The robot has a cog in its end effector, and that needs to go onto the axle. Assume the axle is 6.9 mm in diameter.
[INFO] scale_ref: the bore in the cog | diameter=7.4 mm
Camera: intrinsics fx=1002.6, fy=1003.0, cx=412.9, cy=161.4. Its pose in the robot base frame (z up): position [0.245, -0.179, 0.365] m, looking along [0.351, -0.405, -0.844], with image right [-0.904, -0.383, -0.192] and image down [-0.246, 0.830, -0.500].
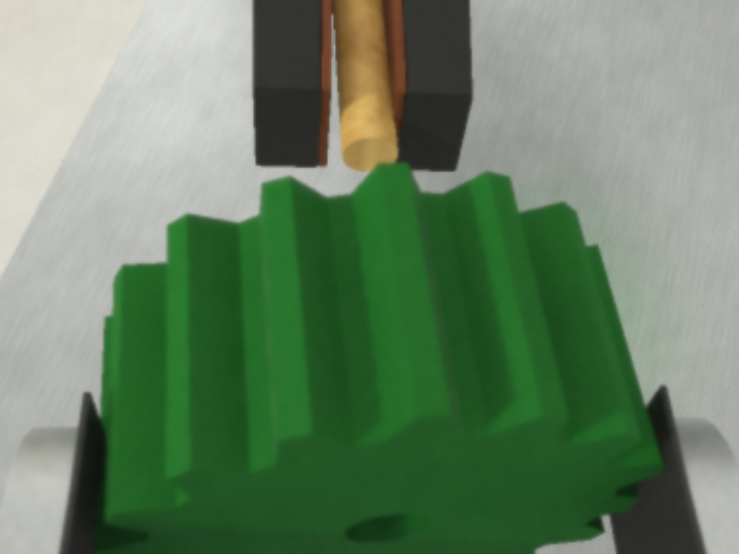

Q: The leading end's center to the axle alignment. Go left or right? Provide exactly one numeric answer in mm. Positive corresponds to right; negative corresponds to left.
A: 2.4
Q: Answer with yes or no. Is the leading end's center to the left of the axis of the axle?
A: Yes
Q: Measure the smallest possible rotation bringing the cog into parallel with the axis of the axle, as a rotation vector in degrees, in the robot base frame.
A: [1, 1, -3]
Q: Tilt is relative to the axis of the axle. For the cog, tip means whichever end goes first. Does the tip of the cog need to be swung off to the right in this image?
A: Yes.
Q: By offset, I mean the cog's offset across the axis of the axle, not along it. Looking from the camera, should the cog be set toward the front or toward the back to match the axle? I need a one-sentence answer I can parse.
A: It should be set toward the back.
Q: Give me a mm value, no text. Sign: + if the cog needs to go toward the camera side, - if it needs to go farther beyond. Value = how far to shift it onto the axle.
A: -9.4
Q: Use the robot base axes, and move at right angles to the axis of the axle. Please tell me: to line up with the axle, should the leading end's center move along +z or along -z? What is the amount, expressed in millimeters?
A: -z, 9.7 mm
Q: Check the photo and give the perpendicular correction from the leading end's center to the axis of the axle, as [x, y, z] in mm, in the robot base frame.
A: [-0.8, 0.5, -9.7]
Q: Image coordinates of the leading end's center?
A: [359, 309]
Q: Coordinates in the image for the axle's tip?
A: [369, 155]
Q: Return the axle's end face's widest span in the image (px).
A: 56 px
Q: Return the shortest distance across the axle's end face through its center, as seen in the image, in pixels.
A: 34 px
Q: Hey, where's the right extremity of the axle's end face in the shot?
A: [397, 153]
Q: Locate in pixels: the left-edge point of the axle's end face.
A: [341, 157]
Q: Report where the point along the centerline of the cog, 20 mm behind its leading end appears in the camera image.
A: [384, 512]
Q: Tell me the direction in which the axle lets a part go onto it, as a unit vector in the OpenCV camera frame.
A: [-0.09, -0.80, 0.60]
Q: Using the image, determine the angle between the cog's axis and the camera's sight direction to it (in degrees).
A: 62 degrees
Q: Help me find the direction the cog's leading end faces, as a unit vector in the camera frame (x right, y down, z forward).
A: [-0.14, -0.80, 0.59]
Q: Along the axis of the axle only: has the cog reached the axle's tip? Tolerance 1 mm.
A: No
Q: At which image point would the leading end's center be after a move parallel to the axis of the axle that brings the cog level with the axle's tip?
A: [345, 107]
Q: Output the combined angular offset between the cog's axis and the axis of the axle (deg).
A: 3 degrees
